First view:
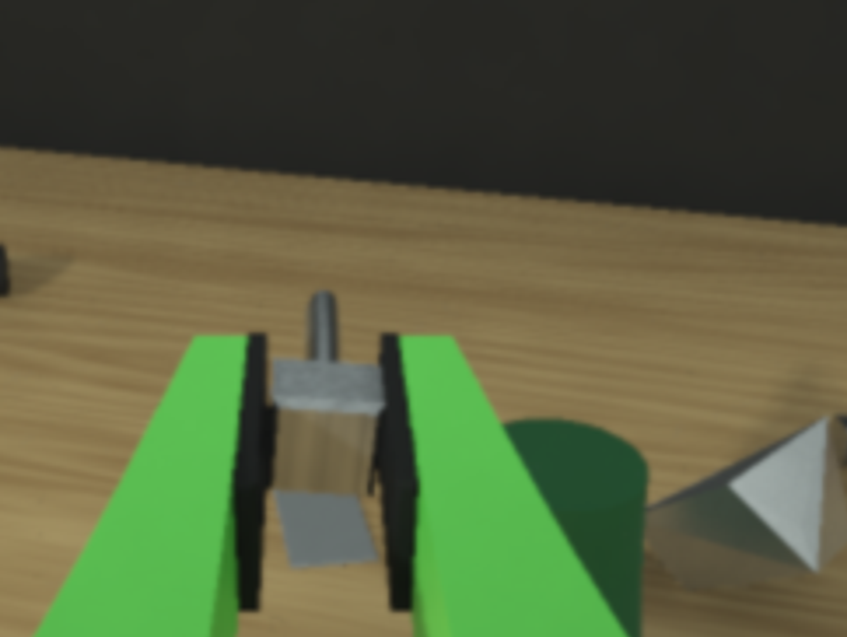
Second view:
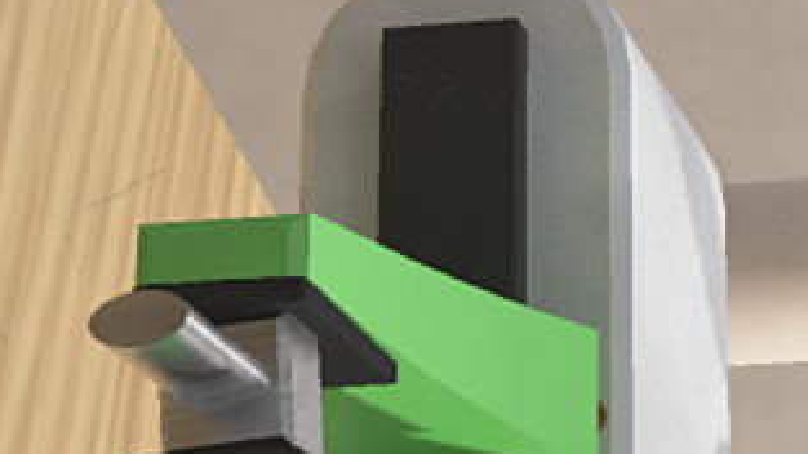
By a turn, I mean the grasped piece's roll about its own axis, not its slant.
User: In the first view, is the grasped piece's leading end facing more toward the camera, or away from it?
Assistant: away
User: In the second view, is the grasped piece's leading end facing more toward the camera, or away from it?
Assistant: toward
